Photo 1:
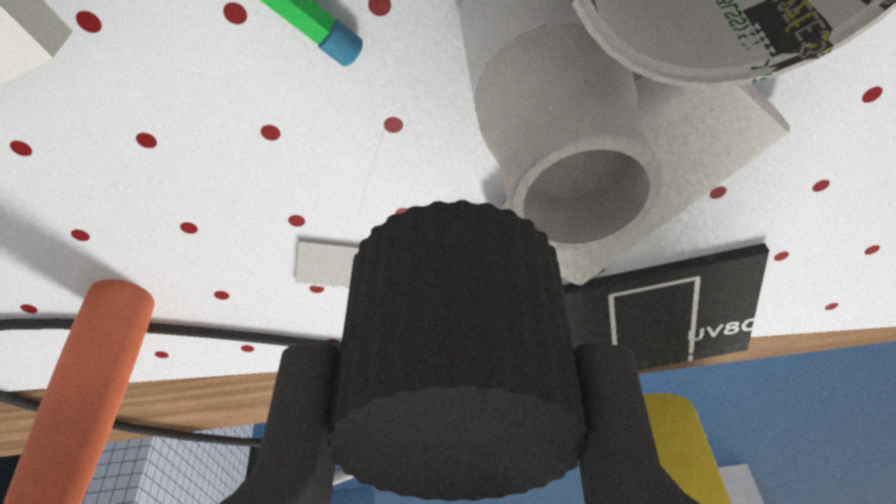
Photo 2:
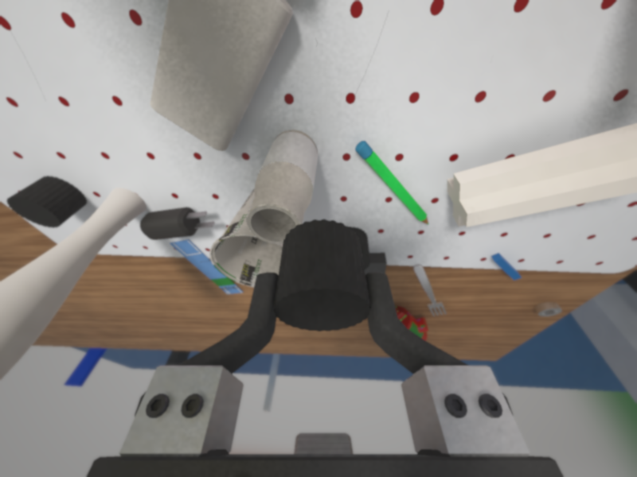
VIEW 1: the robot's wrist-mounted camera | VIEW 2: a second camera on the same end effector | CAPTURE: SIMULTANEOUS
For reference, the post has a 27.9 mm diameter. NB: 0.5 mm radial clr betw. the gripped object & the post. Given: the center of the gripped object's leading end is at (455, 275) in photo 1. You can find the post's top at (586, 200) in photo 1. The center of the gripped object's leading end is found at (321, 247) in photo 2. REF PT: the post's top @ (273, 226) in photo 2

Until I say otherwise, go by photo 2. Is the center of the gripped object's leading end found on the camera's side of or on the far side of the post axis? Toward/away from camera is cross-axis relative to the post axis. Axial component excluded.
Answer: Camera's side

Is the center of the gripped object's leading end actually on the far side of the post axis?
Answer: No

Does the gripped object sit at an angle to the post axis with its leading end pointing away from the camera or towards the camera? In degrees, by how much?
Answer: 1 degree away

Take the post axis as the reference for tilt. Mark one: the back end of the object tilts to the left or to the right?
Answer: right

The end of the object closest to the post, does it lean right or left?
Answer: It leans left.

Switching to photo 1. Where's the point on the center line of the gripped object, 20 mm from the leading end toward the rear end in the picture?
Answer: (456, 381)

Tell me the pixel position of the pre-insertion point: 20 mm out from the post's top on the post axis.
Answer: (614, 285)

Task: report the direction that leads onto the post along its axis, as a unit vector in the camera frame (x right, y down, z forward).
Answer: [-0.07, -0.73, 0.68]

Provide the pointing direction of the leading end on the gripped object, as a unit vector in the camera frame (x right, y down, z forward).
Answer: [0.00, -0.73, 0.68]

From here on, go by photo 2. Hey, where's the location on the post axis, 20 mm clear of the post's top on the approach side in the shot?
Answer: (264, 257)

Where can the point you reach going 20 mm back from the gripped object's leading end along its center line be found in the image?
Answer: (321, 286)

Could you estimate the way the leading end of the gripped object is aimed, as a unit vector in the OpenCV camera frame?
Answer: [0.00, -0.73, 0.68]

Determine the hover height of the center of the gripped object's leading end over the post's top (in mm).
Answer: 14.3

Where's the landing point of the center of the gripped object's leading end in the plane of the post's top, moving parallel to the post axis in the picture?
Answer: (323, 225)

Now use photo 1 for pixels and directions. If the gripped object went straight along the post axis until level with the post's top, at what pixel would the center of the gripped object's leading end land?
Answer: (449, 216)
